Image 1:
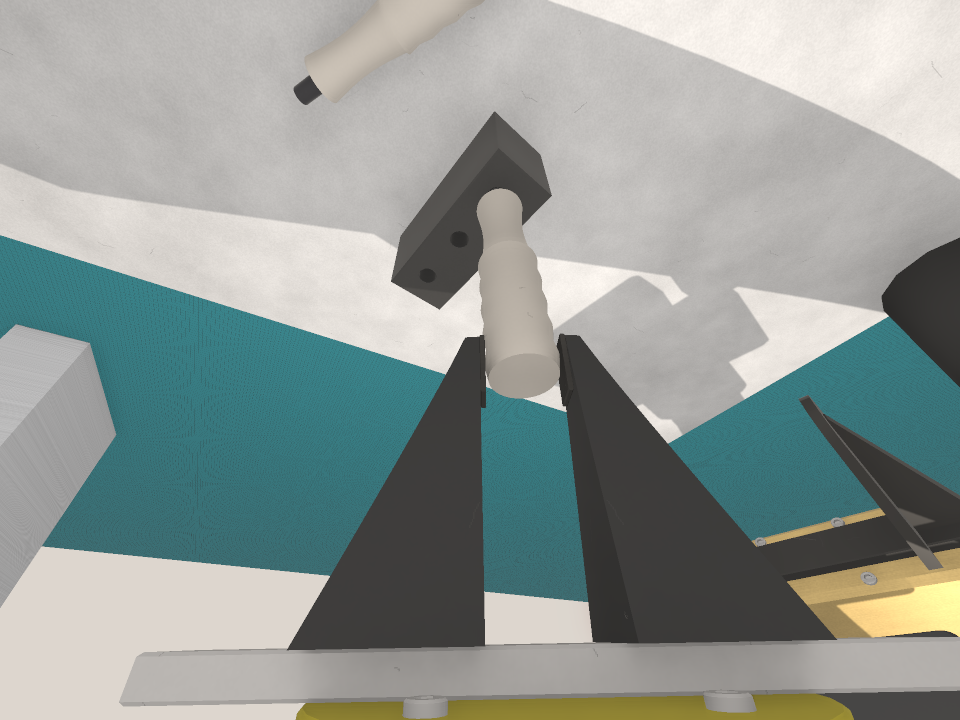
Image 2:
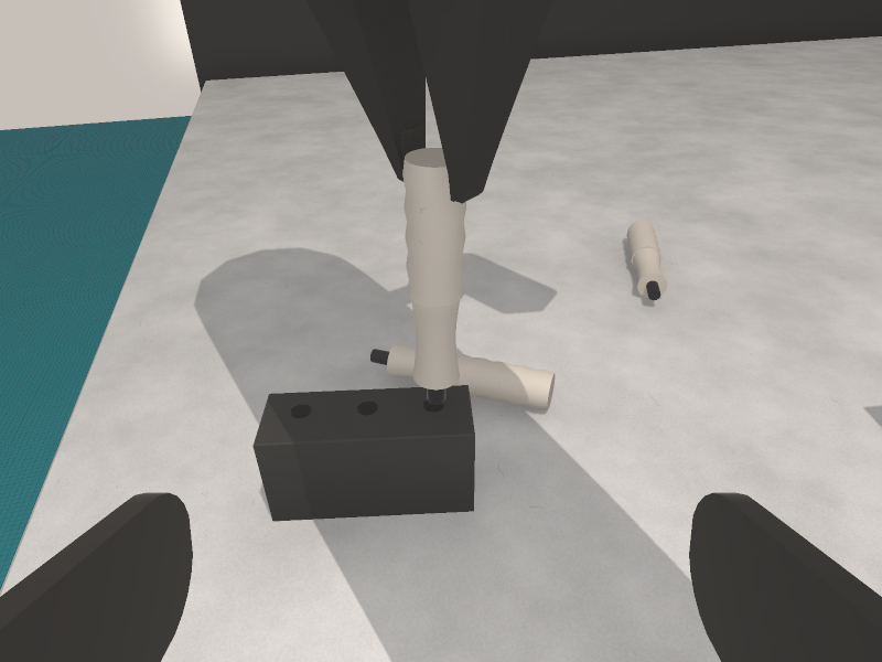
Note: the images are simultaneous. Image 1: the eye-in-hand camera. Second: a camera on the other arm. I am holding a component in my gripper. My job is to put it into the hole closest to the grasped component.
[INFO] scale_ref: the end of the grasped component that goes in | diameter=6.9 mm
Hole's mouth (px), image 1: (496, 197)
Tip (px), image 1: (497, 196)
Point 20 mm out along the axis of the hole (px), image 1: (499, 224)
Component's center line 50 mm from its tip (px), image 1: (509, 276)
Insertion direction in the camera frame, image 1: [-0.01, -0.75, 0.66]
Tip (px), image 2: (436, 398)
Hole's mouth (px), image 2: (433, 404)
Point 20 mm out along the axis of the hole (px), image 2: (432, 360)
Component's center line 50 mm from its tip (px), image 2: (435, 278)
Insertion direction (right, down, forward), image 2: [0.02, 0.83, 0.55]
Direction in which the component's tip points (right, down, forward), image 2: [0.00, 0.82, 0.57]
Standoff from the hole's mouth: 2 mm
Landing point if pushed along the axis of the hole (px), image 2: (436, 403)
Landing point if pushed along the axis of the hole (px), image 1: (497, 193)

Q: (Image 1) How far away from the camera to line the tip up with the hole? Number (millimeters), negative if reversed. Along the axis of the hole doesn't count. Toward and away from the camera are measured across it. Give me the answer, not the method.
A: 1

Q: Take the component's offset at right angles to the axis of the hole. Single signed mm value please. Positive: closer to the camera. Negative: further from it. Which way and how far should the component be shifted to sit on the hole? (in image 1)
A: -1

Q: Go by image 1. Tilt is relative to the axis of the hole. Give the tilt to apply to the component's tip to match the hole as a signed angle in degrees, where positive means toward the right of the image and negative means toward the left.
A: +2°

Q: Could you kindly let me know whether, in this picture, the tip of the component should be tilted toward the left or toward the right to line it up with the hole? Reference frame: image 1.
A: The tip should be tilted toward the right.

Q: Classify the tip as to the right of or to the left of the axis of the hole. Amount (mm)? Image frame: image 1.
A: 0 mm

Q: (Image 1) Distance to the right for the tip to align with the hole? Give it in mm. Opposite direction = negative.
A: 0

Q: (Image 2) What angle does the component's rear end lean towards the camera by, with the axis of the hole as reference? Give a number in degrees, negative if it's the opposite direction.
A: 1
